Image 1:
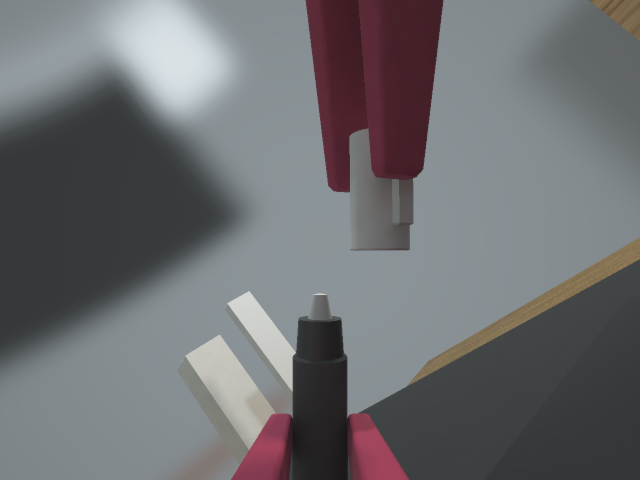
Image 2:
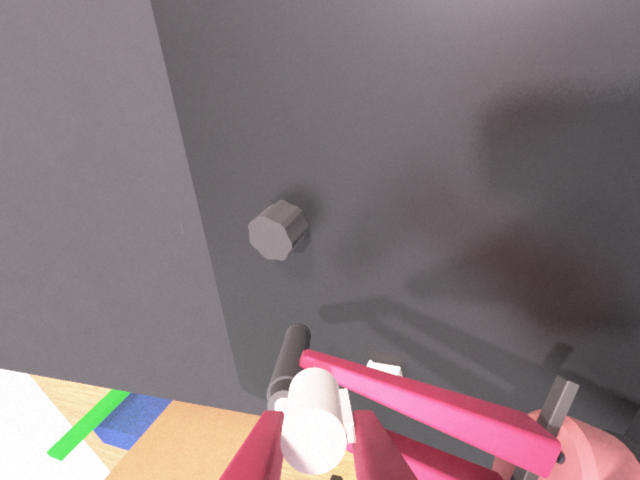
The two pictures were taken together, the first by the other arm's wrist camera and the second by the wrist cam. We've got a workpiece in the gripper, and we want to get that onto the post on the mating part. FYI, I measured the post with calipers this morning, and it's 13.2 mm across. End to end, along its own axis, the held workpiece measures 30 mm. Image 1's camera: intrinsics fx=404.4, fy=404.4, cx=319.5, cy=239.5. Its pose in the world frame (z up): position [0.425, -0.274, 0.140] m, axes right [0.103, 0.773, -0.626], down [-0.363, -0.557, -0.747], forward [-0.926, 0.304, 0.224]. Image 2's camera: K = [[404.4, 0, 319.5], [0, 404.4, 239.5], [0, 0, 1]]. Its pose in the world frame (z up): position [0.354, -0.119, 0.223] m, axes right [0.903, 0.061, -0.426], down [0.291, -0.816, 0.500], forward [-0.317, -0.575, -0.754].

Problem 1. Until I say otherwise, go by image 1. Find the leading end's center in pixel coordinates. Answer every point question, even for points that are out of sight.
(379, 250)
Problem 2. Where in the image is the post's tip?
(319, 294)
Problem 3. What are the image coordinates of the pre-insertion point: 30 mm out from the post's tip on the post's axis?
(319, 186)
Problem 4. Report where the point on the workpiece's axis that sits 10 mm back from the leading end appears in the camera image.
(379, 212)
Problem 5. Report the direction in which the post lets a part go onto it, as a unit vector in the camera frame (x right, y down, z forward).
[0.00, 1.00, -0.04]
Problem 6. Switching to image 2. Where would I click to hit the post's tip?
(282, 415)
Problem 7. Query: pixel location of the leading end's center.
(314, 392)
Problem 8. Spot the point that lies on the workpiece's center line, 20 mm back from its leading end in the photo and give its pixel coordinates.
(313, 421)
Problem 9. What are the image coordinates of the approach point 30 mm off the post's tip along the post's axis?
(272, 464)
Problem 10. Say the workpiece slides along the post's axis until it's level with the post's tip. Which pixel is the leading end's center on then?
(314, 378)
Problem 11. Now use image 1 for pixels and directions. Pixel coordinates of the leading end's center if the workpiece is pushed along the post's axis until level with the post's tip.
(380, 296)
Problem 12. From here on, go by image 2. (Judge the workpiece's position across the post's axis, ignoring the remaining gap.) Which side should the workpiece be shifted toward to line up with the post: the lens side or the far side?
the far side
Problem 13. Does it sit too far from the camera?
No.
